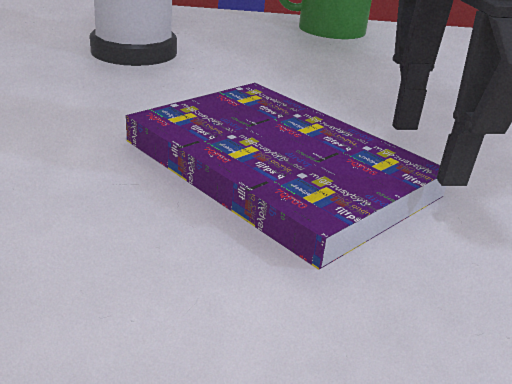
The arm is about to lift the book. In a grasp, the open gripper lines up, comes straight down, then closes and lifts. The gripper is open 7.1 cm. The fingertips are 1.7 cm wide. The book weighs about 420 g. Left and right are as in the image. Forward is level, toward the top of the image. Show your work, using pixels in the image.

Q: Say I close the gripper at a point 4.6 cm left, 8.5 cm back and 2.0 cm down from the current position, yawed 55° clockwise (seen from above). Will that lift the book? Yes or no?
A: Open fingertips: (334, 272) and (410, 225)
Their height above the table: 0.8 cm
Way in: clear.
Between the pads: nothing. They close 0.4 cm to the side of it.
Answer: No
